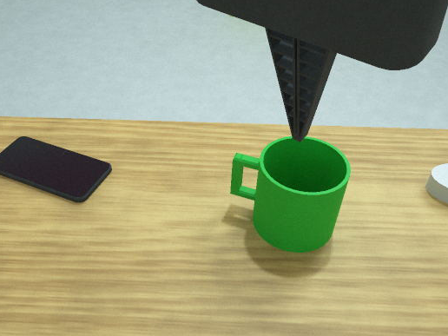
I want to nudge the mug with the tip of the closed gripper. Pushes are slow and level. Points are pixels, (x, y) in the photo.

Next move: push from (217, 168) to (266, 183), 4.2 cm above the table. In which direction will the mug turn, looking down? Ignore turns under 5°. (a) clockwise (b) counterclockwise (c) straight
c
